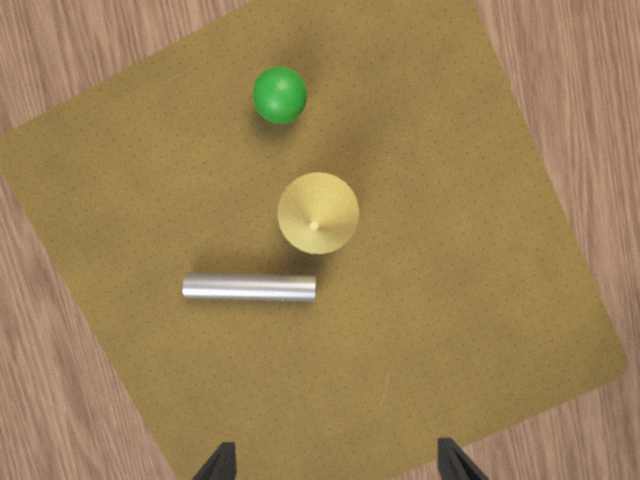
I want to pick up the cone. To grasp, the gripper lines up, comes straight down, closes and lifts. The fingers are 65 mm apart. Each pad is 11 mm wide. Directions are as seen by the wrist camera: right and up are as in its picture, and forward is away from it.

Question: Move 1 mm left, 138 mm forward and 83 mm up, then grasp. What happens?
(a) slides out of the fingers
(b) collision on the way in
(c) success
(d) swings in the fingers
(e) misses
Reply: c
